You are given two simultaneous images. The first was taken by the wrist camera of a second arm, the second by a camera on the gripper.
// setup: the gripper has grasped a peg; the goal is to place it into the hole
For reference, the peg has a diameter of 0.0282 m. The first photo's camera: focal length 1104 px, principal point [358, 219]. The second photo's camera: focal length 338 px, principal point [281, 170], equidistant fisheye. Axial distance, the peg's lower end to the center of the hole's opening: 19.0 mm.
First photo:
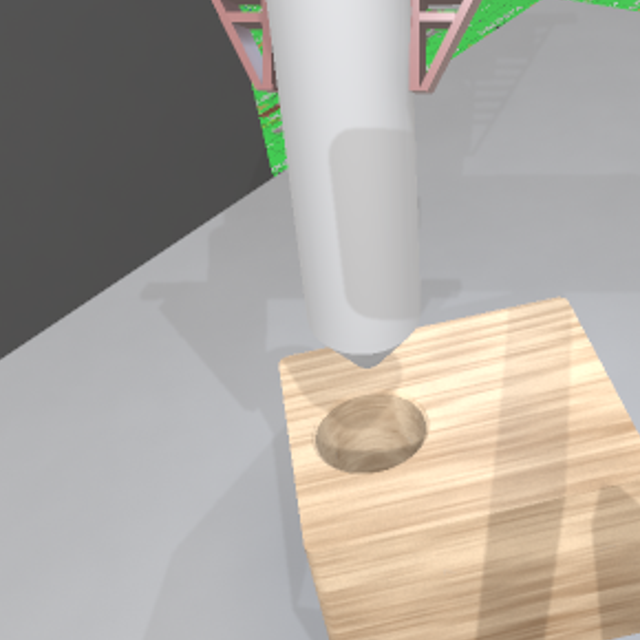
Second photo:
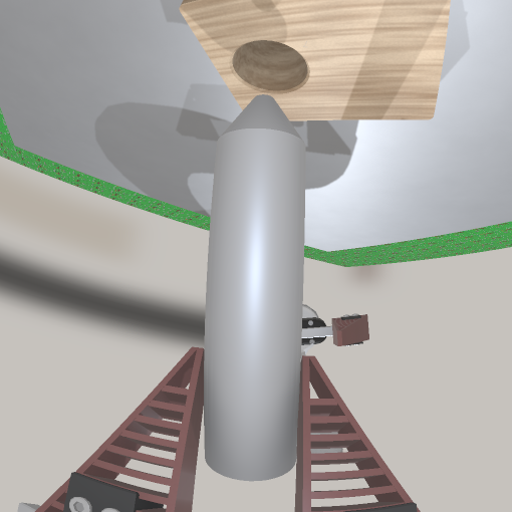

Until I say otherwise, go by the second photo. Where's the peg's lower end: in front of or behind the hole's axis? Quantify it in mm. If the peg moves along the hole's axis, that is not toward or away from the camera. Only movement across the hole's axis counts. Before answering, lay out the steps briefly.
The second photo: leading end at [264, 99], hole at [269, 69]
The first photo: leading end at [367, 358], hole at [370, 429]
Let g be the gap along the axis, d the offset away from the second photo's camera, and s the offset to the right in the second photo
s ≈ 0.5 mm
In the second photo it looks 10.4 mm out along the axis: 0.76 g + 0.65 d = 10.4
In the first photo it looks 17.7 mm out along the axis: 0.73 g - 0.62 d - 0.28 s = 17.7
Solving: g = 19.1 mm, d = -6.3 mm
=> 6.3 mm in front

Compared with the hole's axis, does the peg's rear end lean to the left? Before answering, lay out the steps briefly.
Leading end at [264, 99]
50 mm back along its center line: [256, 251]
If it were straight, that would be at [235, 247]
The difference has a component of 22.1 px to the right
At about 3.49 px/mm, that's 22.1 / 3.49 = 6.3 mm
Its rear end leans asin(6.3 / 50) = 7° that way, so its leading end points to the left
=> no

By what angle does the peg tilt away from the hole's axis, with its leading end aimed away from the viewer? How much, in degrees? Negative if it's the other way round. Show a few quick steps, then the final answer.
If it were straight, the peg would be seen about 55° from end-on
It's seen about 61° from end-on
Its rear end leans 61 - 55 = 6° away from the viewer, so its leading end points toward the viewer
=> -6

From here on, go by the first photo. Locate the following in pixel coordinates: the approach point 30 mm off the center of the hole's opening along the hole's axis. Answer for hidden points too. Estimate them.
[352, 341]

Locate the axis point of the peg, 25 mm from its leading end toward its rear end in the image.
[362, 288]

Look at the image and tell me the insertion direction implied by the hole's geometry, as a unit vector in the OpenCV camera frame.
[0.15, 0.83, 0.54]

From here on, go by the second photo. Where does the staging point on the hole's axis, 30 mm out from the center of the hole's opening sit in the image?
[255, 136]

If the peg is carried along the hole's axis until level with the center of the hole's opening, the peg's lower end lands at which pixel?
[272, 58]

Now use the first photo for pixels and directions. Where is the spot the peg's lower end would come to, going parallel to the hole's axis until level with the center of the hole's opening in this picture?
[378, 412]

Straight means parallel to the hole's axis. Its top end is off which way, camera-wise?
Toward the camera.

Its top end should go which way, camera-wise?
Away from the camera.

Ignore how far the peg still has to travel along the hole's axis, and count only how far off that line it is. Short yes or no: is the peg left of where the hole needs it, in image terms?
No
